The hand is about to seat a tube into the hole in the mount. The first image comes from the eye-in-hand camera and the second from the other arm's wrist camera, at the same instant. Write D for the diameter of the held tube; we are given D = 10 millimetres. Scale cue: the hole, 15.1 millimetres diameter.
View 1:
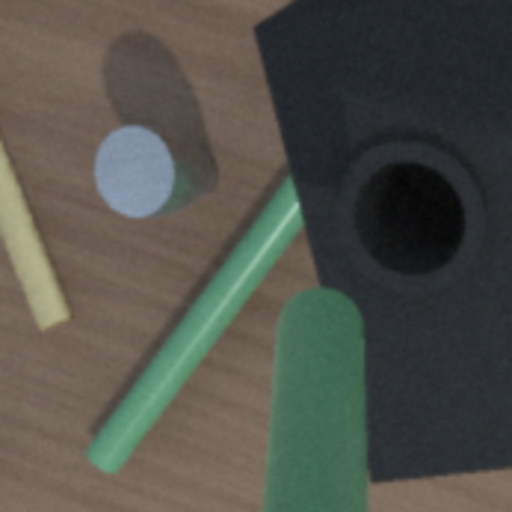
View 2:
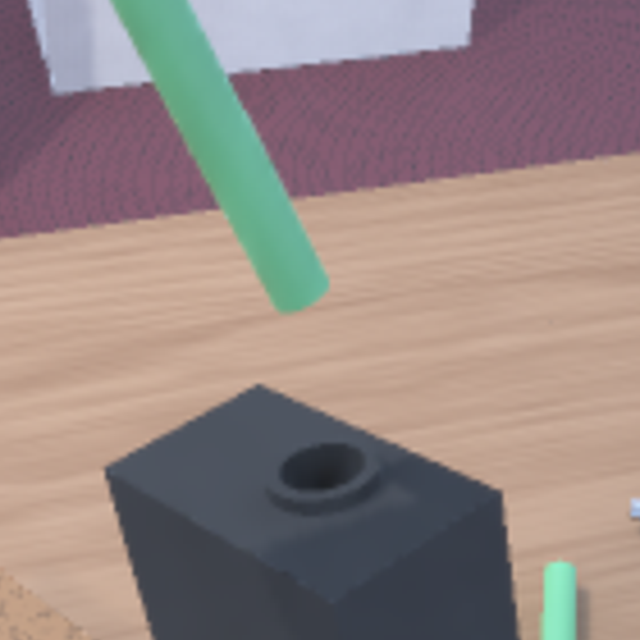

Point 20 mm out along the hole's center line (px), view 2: [301, 363]
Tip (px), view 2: [301, 293]
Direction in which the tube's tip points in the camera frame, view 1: [-0.04, -0.57, 0.82]
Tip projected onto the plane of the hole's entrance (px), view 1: [381, 245]
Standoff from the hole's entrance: 29.8 mm
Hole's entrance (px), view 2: [322, 466]
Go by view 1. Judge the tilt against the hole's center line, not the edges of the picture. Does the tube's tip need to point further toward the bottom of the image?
Yes
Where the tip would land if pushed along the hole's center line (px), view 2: [331, 450]
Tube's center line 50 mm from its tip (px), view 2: [157, 15]
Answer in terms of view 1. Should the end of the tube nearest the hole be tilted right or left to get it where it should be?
right
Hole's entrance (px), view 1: [409, 219]
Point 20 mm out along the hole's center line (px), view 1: [371, 271]
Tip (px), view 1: [320, 328]
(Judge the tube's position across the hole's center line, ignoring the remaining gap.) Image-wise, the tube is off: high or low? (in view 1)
Low
